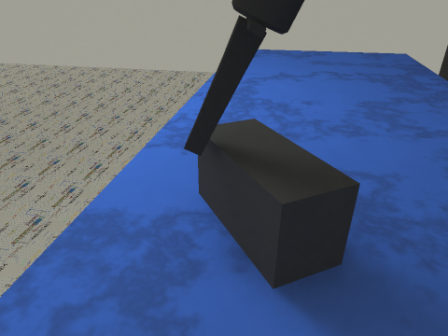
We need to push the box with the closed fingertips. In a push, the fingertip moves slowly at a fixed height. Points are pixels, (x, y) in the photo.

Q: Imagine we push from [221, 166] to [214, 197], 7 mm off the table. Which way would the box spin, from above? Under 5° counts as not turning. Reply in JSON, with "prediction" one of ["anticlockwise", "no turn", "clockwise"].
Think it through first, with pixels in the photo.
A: In the photo, it goes mostly down.
The center of mass is at [262, 189]. Projected to the push's height, it's at [260, 217].
The push's line passes left of the center of mass.
Pushing down, left of the center of mass, turns it counterclockwise.
Answer: {"prediction": "anticlockwise"}
